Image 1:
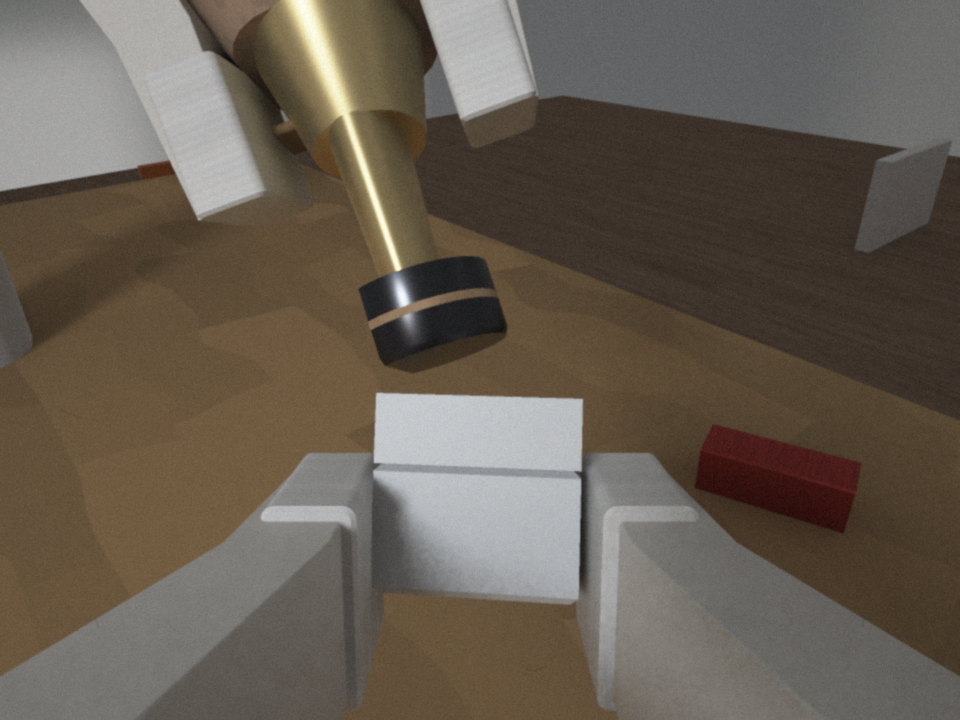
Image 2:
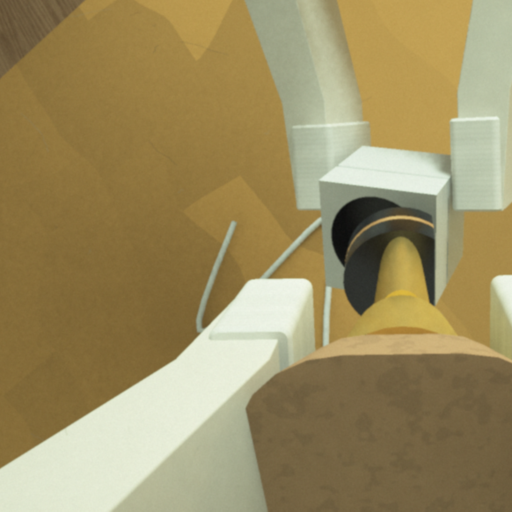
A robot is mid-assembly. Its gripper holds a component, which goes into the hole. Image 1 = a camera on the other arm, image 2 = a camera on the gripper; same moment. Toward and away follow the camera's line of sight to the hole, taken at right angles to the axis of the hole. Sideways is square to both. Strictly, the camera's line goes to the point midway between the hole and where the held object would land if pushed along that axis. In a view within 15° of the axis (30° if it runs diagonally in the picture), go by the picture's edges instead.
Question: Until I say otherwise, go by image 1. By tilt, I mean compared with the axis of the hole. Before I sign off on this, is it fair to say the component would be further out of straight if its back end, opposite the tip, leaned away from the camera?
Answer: Yes
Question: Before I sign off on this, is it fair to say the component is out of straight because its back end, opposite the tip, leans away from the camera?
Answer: Yes
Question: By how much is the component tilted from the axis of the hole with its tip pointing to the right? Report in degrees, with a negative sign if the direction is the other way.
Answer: 19.4
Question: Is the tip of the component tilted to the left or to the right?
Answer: The tip is tilted to the right.
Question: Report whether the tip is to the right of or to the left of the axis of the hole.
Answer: Left
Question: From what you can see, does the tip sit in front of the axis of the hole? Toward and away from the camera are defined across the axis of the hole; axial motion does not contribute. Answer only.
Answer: Yes
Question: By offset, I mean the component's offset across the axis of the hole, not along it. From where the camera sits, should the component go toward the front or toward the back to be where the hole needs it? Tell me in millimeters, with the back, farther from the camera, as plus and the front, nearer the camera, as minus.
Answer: +0.6 mm
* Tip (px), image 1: (438, 357)
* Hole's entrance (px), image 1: (488, 396)
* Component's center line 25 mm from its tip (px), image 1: (384, 188)
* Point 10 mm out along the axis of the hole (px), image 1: (490, 323)
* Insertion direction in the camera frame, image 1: [-0.03, 1.00, -0.06]
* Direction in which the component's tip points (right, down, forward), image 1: [0.31, 0.95, -0.11]
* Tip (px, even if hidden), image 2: (400, 253)
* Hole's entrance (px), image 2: (377, 243)
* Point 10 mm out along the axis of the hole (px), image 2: (358, 266)
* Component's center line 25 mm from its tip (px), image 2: (402, 332)
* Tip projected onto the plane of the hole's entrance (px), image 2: (409, 241)
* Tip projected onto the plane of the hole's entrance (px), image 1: (436, 395)
